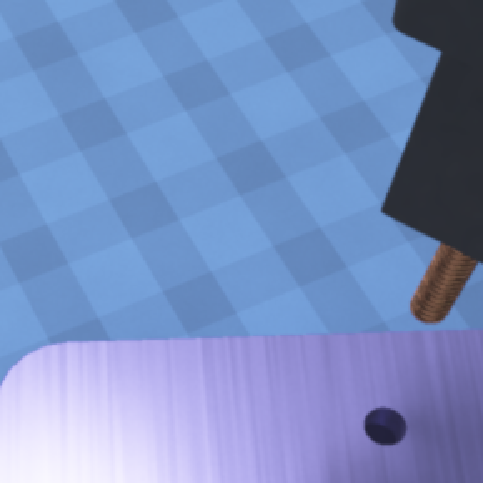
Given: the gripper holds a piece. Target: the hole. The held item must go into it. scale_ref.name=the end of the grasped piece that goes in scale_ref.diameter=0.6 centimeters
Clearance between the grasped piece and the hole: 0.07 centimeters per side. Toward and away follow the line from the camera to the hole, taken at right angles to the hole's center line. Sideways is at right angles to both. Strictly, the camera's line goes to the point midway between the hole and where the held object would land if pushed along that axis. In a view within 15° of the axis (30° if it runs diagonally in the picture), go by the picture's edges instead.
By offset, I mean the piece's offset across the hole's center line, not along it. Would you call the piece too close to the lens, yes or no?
No
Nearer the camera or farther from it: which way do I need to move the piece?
Nearer the camera.
